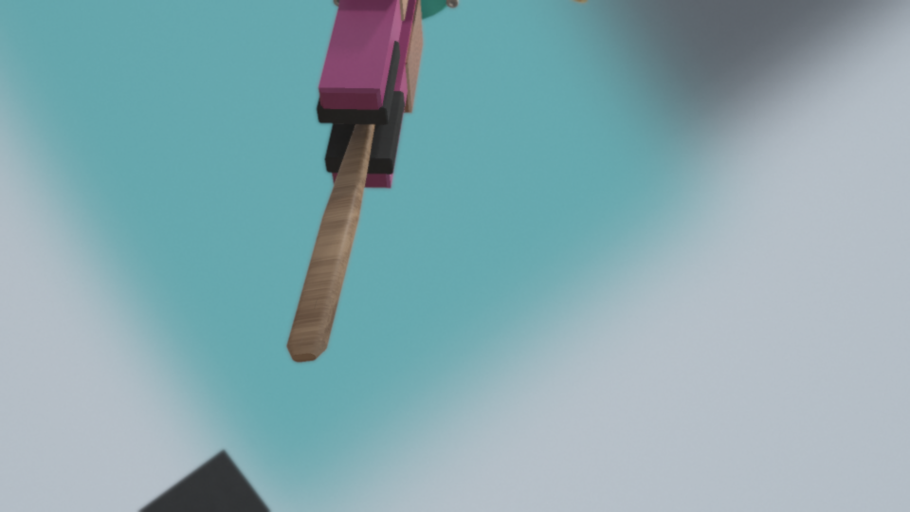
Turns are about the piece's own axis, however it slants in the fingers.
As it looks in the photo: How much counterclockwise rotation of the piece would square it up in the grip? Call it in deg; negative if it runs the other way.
-16
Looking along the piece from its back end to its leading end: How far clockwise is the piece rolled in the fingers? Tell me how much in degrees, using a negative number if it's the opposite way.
16
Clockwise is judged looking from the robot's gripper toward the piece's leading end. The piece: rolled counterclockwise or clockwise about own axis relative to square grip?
Clockwise
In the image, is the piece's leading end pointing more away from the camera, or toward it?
Toward
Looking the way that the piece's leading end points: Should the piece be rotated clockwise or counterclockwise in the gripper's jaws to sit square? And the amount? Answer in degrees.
16° counterclockwise
